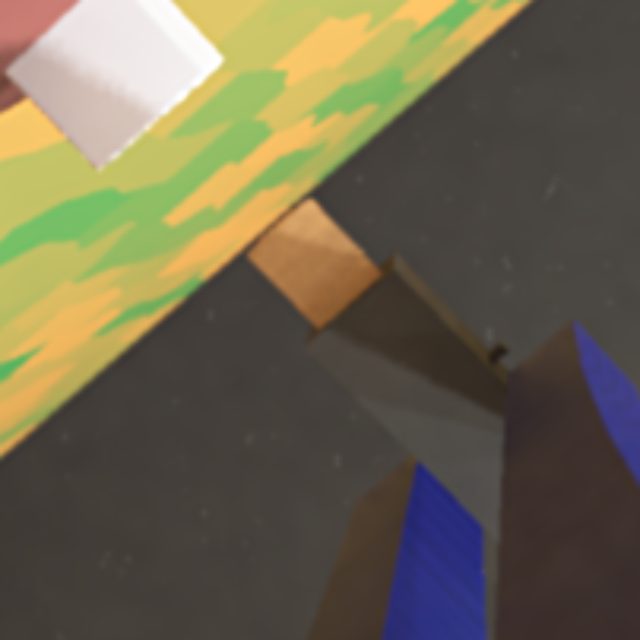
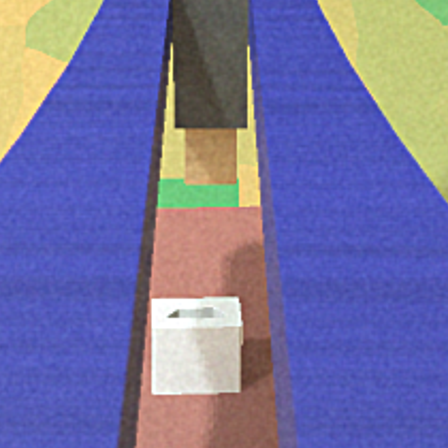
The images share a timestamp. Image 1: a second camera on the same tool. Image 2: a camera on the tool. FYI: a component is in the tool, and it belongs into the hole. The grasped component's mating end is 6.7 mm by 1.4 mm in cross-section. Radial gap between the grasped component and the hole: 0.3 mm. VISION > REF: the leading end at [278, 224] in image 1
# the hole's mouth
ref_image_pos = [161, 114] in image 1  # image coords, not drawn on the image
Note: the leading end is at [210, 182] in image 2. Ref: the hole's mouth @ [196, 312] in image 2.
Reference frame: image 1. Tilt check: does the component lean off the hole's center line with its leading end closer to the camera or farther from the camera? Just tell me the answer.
Closer

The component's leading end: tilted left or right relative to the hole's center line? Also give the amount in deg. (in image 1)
1.5° left

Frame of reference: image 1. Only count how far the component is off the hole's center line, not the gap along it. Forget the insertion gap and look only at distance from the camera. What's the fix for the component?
Move it toward the camera.

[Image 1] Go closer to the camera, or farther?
Closer.
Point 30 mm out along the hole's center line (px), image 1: [445, 421]
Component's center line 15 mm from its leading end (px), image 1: [410, 359]
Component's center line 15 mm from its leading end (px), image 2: [210, 70]
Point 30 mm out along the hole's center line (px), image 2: [197, 85]
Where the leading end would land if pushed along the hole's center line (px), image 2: [209, 264]
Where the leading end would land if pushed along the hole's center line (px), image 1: [171, 108]

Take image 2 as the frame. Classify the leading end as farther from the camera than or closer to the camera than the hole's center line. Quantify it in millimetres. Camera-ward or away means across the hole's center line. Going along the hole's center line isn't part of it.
9.6 mm farther

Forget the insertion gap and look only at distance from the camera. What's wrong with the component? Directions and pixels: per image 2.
Too far from the camera.
